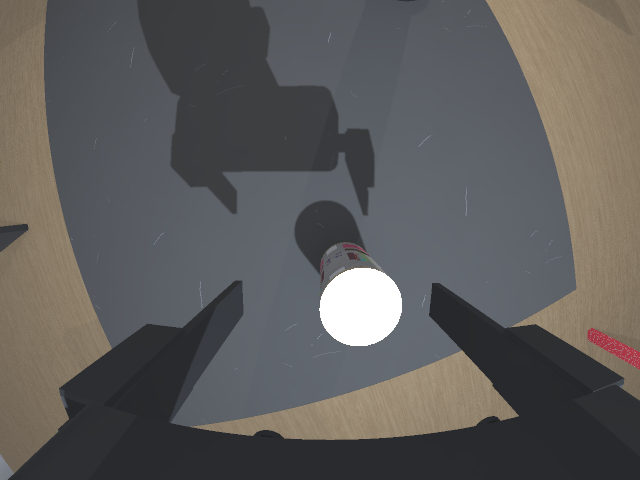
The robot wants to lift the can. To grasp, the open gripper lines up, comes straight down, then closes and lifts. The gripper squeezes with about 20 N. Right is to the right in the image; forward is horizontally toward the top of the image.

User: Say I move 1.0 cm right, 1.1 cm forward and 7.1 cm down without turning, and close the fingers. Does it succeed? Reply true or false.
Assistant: false

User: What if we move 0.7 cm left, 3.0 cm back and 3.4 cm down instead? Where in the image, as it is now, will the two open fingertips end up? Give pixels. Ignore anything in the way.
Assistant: (247, 325) and (399, 327)

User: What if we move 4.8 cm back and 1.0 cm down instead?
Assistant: (253, 364) and (416, 365)

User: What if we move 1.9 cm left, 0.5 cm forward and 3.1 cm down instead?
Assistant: (225, 274) and (385, 277)

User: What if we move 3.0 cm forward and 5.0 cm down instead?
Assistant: (259, 233) and (408, 235)
